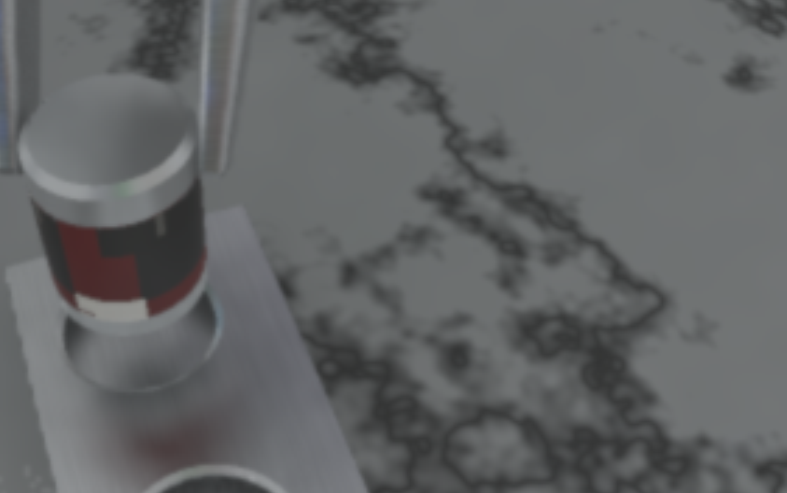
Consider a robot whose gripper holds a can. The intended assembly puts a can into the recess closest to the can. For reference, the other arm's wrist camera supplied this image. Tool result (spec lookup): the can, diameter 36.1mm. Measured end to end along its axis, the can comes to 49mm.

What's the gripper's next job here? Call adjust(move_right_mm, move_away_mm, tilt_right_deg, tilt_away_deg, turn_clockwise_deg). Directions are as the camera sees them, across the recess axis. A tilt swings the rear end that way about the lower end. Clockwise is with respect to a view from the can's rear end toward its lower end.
adjust(-0.4, -1.0, 0, 3, 0)
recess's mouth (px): [138, 322]
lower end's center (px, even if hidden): [131, 277]
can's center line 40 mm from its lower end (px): [111, 158]
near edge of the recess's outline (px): [150, 384]
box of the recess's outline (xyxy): [61, 263, 215, 386]
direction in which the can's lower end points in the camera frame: [-0.05, 0.46, 0.89]
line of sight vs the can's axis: 38 degrees
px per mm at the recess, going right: 4.1
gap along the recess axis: 15.9 mm
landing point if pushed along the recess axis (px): [139, 318]
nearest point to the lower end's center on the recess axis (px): [130, 280]
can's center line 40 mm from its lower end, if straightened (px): [109, 151]
